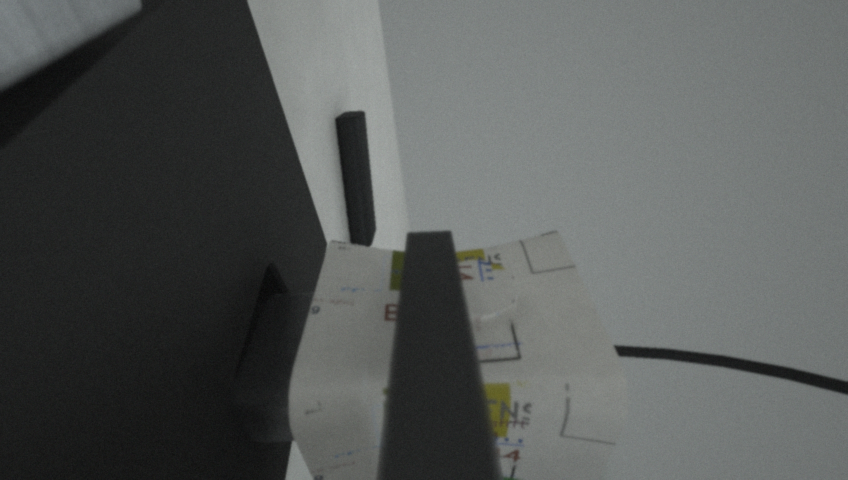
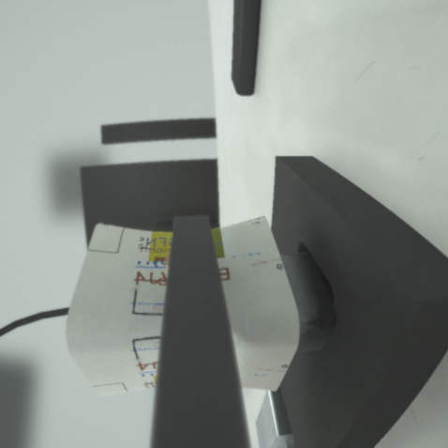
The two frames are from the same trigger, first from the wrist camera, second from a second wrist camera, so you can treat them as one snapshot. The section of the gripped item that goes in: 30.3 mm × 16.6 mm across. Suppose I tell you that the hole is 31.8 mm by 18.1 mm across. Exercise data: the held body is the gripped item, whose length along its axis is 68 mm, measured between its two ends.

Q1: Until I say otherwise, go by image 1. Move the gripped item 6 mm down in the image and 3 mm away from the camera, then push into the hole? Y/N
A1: No. That move goes the wrong way. Roll the gripped item 12° counterclockwise, as seen from its back end. Shift the gripped item 6 mm up in the image and 3 mm away from the camera. Then guide it straight in.
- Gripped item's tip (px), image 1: (261, 362)
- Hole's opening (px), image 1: (267, 337)
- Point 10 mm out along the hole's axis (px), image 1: (310, 335)
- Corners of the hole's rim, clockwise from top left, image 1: (270, 260), (291, 300), (264, 420), (233, 389)
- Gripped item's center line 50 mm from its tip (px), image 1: (484, 354)
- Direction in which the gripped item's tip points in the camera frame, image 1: [-1.00, 0.04, 0.01]
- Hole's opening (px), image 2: (311, 286)
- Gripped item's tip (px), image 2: (316, 298)
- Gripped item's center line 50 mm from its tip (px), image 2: (158, 309)
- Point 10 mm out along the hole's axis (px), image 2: (282, 289)
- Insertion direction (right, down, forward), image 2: [1.00, -0.04, -0.01]
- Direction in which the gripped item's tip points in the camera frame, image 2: [1.00, -0.04, -0.01]
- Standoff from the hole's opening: 0 mm
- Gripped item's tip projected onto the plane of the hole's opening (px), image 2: (317, 298)
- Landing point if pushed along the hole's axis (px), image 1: (261, 362)
